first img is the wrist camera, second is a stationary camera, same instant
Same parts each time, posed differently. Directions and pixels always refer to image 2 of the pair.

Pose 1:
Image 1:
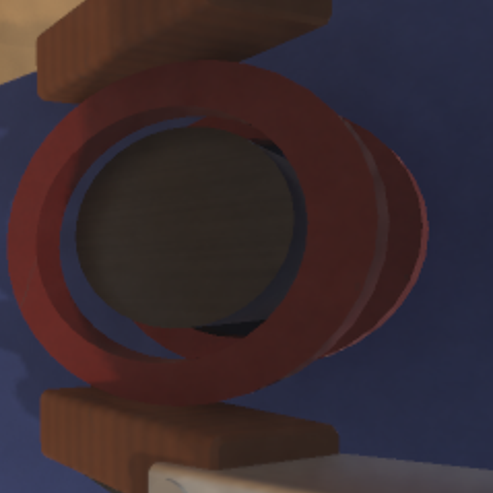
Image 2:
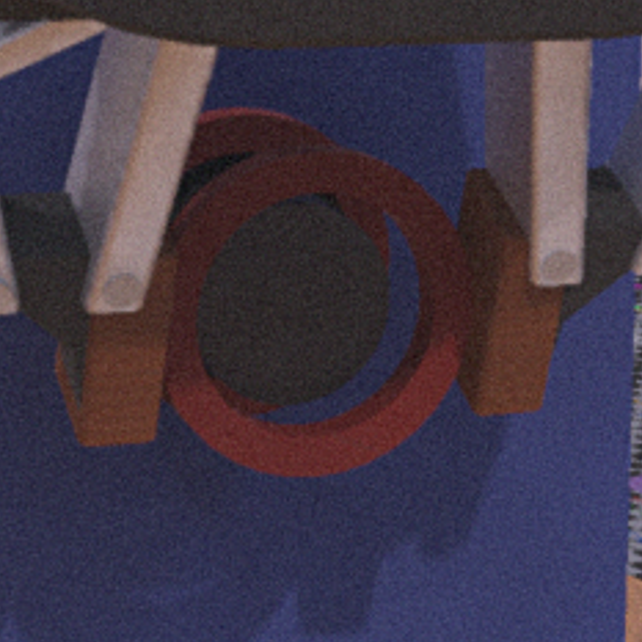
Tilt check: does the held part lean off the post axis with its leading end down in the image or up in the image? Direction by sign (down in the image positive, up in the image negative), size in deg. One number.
0
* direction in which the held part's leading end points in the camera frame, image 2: [-0.37, -0.08, 0.92]

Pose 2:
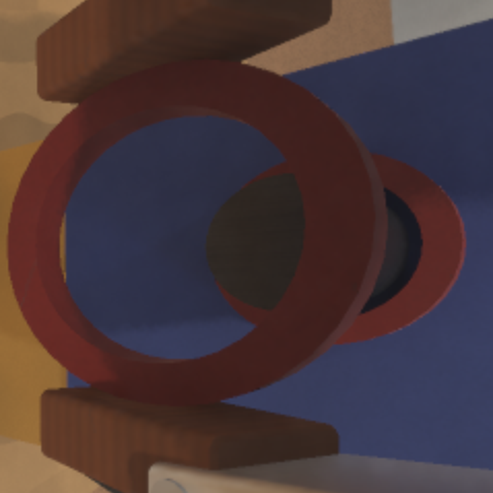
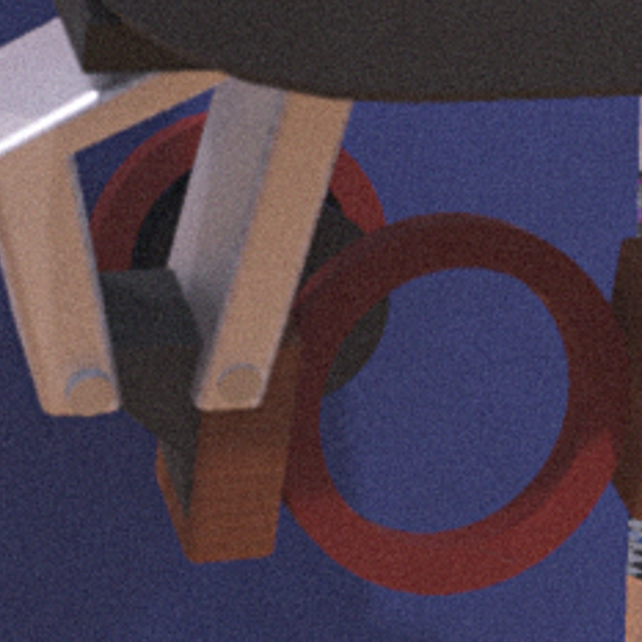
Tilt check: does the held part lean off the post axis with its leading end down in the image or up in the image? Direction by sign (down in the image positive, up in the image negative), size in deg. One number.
0
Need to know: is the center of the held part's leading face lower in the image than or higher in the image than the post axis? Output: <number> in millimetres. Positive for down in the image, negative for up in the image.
-0.8
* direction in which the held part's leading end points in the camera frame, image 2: [-0.37, -0.08, 0.92]
